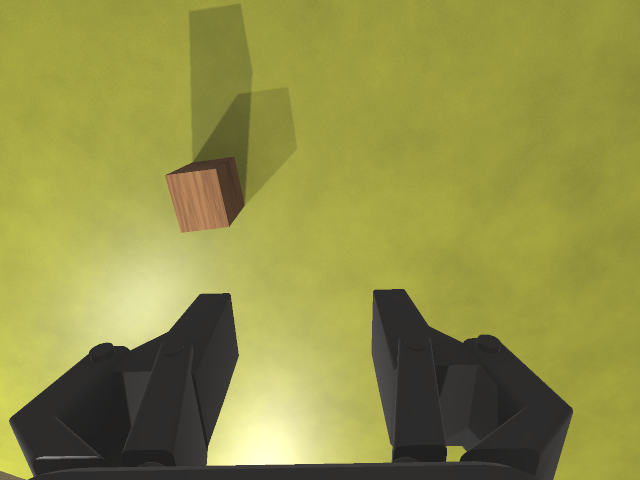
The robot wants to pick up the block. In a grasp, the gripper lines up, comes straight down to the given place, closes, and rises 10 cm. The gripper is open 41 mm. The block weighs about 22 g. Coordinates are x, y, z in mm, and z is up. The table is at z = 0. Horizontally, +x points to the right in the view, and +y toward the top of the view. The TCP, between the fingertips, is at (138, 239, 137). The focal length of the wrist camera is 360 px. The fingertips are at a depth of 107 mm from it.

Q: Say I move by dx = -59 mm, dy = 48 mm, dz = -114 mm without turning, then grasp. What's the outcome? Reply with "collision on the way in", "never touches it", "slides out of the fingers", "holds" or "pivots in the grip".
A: never touches it
